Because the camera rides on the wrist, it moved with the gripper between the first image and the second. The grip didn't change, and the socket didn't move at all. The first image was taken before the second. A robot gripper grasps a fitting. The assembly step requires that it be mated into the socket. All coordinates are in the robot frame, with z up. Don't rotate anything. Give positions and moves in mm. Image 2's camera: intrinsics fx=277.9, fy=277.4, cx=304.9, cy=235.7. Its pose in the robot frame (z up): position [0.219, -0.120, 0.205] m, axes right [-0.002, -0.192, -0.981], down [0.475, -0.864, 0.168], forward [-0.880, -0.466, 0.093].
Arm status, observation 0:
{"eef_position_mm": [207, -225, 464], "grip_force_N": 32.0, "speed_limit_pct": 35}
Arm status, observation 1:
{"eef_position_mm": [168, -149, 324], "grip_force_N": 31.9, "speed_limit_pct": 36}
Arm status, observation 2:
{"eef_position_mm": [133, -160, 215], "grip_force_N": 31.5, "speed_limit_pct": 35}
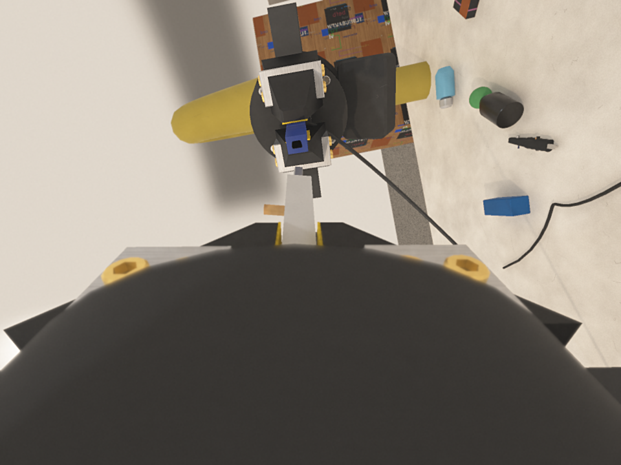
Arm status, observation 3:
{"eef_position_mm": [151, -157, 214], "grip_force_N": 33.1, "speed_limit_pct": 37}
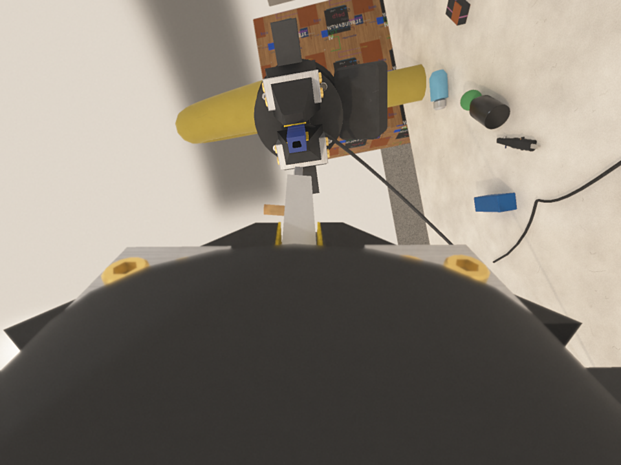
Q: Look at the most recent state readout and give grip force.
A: 33.1 N

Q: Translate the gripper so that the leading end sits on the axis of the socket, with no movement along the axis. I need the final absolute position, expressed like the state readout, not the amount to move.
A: [151, -156, 215]

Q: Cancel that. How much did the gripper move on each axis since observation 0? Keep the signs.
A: [-56, 68, -250]
